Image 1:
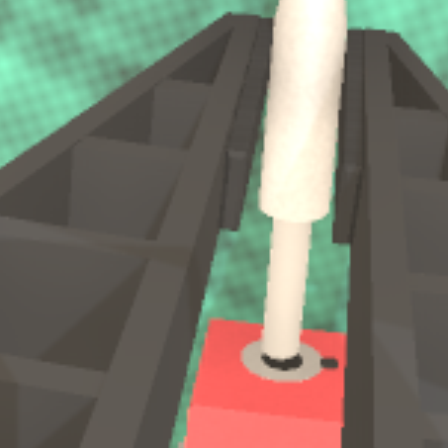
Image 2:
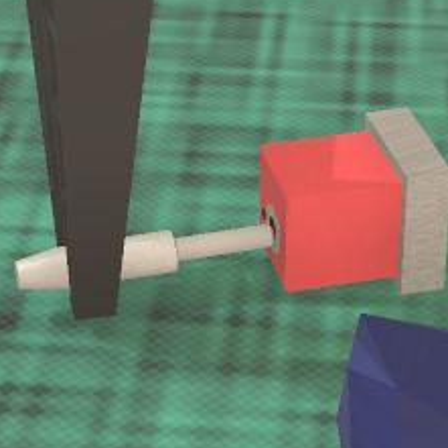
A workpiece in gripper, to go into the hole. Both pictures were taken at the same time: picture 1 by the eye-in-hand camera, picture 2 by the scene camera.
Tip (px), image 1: (279, 353)
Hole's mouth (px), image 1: (282, 359)
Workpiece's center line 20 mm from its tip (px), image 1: (295, 189)
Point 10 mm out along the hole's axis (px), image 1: (292, 280)
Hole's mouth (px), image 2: (272, 228)
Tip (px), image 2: (272, 234)
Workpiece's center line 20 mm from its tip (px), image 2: (160, 252)
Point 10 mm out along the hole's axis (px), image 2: (217, 236)
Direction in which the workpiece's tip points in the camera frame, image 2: [0.97, -0.15, 0.20]
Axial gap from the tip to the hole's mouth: 0 mm
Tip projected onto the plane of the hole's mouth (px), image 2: (273, 234)
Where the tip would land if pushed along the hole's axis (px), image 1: (279, 354)
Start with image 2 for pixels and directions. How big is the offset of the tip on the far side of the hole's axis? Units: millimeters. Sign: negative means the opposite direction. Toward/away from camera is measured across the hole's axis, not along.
0
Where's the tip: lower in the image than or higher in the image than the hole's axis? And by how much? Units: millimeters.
1 mm lower
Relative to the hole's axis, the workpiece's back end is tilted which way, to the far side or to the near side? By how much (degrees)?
1° to the near side
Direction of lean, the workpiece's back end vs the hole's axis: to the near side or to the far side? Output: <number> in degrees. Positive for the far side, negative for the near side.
-1
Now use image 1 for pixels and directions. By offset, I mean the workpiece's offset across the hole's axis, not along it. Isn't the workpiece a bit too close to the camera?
No
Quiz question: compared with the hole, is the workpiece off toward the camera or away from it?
Away from it
